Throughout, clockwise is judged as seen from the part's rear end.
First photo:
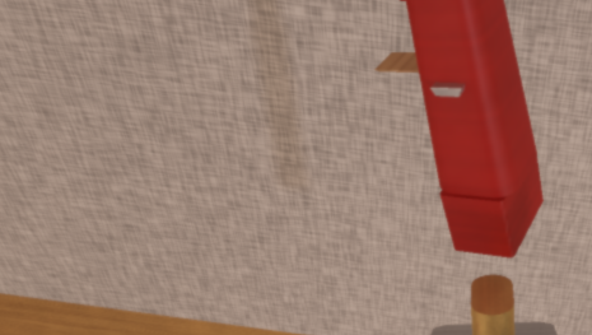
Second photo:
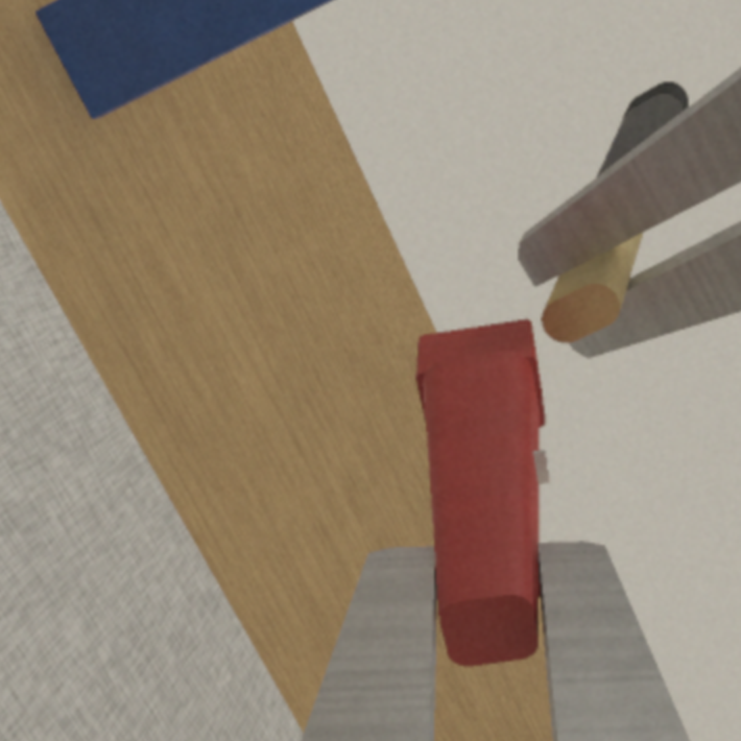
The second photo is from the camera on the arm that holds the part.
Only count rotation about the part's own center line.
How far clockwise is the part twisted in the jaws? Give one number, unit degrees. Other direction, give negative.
-8

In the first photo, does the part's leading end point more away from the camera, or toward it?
away
